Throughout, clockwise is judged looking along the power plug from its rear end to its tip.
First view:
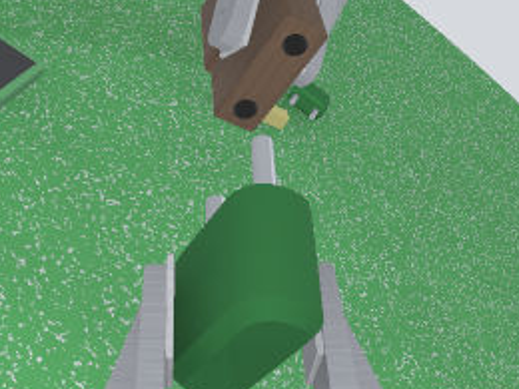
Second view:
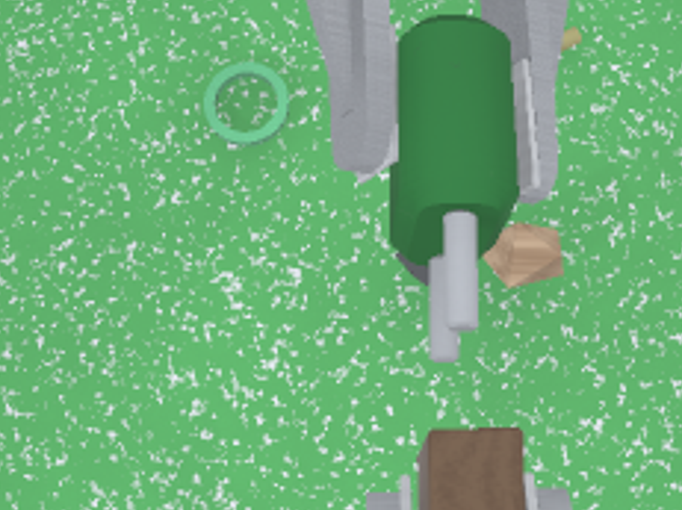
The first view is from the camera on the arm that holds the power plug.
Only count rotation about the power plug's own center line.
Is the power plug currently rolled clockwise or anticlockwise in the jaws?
Clockwise

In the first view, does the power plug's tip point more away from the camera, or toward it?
Away
